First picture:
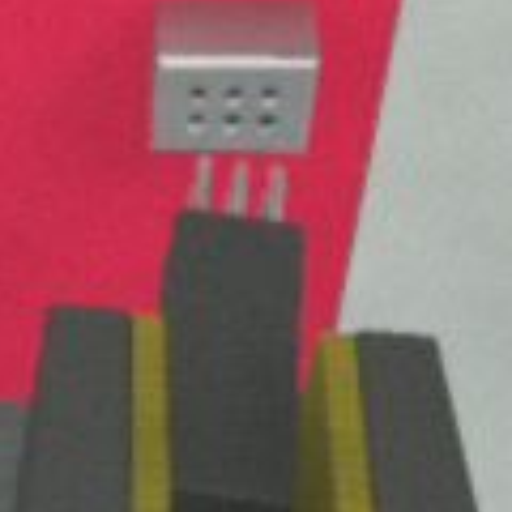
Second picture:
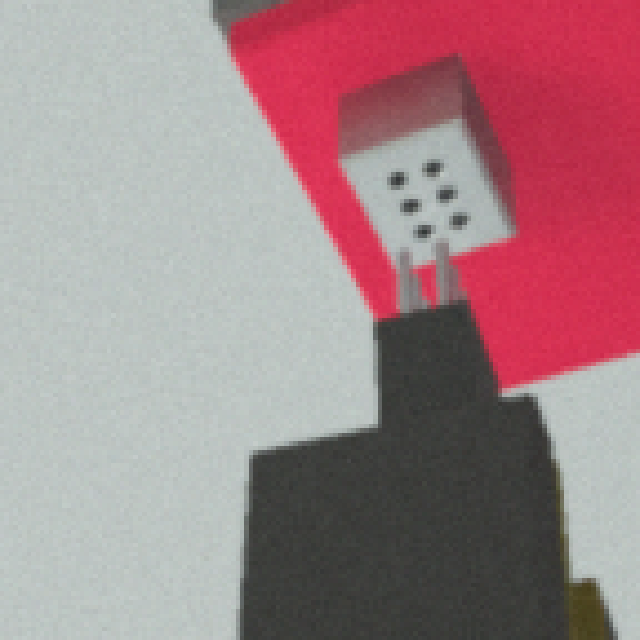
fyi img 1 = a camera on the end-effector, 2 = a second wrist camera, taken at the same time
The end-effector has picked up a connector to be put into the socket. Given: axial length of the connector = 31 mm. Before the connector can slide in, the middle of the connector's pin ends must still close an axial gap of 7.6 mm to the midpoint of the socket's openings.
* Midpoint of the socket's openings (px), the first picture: [232, 108]
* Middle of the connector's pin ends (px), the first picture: [236, 179]
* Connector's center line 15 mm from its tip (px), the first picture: [225, 331]
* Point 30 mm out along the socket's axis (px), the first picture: [250, 420]
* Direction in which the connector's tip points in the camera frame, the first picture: [0.20, -0.75, 0.63]
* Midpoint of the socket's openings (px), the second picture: [429, 201]
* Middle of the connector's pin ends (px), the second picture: [432, 274]
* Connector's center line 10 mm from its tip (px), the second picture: [440, 387]
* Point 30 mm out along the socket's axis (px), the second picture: [444, 523]
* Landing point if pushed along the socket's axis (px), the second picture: [428, 201]
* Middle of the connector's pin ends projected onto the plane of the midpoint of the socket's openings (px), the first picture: [232, 108]
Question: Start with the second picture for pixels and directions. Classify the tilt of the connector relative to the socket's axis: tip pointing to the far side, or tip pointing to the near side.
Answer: Near side
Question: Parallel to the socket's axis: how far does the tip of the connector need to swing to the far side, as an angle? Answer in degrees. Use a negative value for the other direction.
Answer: 5
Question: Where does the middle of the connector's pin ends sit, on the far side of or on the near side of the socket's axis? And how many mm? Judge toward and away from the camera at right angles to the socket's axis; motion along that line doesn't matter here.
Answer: 0.0 mm
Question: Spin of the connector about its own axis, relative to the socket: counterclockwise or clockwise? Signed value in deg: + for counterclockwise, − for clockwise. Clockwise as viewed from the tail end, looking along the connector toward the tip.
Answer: -5
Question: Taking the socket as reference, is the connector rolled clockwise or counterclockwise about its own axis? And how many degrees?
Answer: Clockwise, 5 degrees
